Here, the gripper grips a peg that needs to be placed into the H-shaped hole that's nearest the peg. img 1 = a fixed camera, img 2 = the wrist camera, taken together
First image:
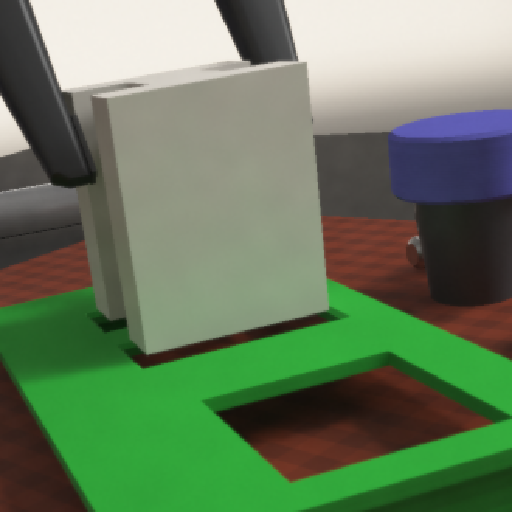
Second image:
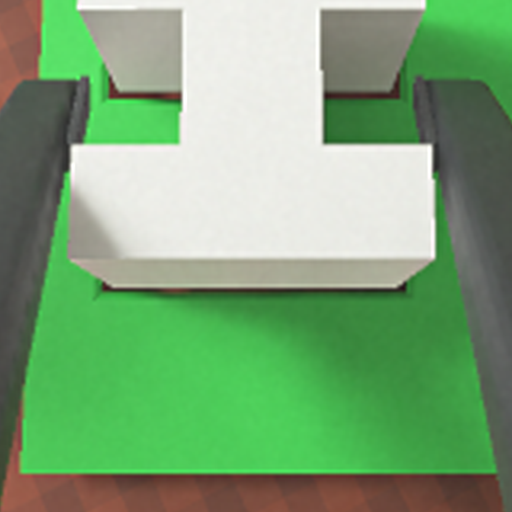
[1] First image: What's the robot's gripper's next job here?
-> It's lined up and straight, so guide it straight in.
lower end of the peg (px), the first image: (205, 309)
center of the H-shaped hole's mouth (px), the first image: (208, 315)
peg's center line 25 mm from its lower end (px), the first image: (191, 200)
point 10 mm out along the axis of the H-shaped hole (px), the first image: (202, 272)
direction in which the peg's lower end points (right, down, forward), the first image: [0.15, 0.93, 0.34]
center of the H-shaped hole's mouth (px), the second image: (254, 138)
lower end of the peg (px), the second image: (254, 144)
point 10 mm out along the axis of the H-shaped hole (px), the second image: (253, 127)
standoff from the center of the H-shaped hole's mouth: 1 mm
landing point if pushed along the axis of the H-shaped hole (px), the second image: (254, 146)
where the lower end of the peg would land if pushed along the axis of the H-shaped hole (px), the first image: (206, 314)

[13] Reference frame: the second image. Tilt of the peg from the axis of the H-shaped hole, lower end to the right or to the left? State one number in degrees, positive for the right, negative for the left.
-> 0
